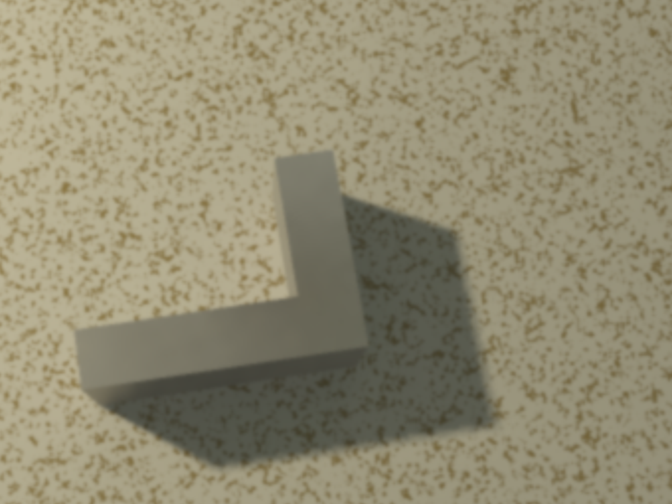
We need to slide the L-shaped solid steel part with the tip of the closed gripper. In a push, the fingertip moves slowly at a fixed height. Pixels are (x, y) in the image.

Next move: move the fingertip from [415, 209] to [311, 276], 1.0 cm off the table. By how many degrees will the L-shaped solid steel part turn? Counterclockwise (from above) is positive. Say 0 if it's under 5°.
0
